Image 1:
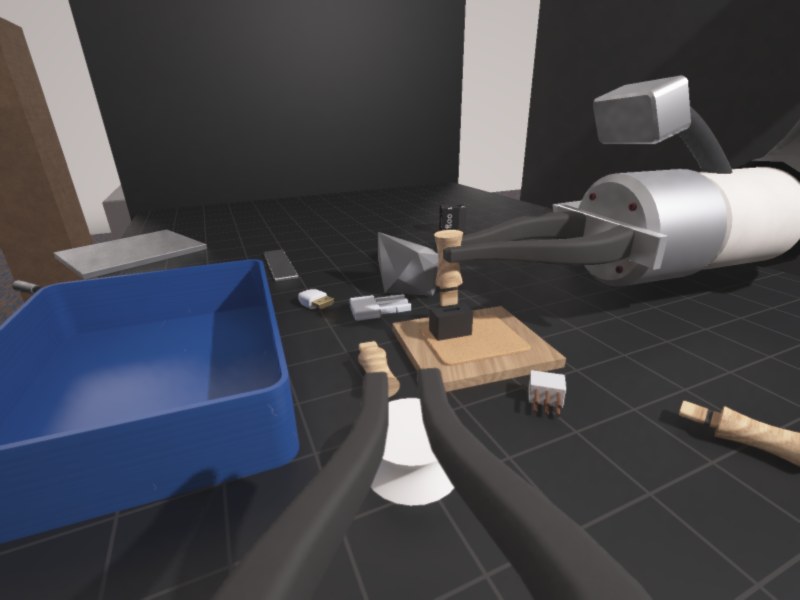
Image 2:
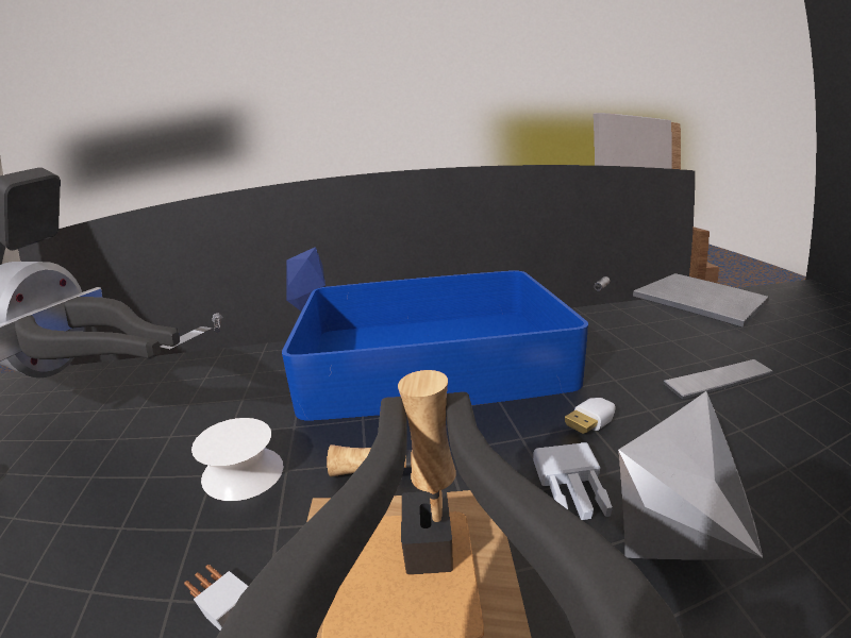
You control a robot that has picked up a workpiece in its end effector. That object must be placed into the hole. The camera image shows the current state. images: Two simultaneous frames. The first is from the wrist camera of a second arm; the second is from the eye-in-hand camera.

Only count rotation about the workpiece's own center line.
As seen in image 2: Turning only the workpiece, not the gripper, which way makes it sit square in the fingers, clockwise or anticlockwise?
Anticlockwise

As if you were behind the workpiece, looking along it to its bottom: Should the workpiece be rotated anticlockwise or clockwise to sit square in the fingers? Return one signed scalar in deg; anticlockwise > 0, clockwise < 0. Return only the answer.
6

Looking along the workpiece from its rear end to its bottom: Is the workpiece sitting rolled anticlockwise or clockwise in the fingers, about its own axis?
Clockwise
